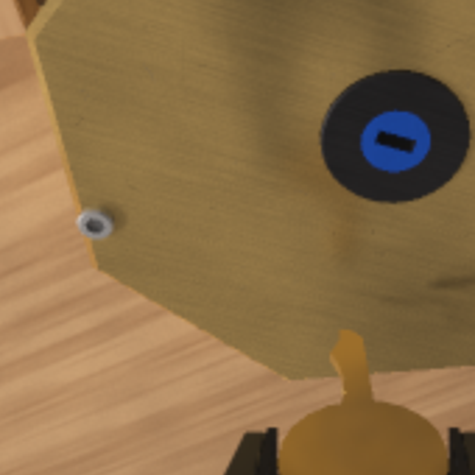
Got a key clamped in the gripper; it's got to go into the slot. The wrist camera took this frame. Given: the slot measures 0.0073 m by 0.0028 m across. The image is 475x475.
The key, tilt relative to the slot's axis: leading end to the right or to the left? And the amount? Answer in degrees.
Left, 4°
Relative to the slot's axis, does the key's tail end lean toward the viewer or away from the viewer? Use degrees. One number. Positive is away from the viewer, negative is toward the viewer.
-6
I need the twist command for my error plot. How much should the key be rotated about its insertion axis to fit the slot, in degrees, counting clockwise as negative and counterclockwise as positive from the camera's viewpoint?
-19°
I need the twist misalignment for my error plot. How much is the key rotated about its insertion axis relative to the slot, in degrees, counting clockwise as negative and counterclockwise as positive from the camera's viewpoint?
19°
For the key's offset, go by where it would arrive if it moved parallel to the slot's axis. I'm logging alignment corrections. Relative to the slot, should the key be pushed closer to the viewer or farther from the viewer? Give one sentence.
It should be pushed closer to the viewer.
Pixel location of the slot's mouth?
x=395, y=141
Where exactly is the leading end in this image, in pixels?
x=344, y=334
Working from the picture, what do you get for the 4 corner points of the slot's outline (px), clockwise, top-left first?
x=379, y=130, x=417, y=140, x=411, y=153, x=374, y=143
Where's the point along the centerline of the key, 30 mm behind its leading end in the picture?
x=359, y=441
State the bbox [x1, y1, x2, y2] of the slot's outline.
[374, 130, 417, 153]
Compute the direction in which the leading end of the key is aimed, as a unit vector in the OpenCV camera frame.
[-0.11, -0.46, 0.88]
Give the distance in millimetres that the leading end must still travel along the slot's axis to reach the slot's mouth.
10.5 mm
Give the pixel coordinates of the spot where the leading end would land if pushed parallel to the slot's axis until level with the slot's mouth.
x=342, y=299
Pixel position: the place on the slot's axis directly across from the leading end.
x=400, y=172
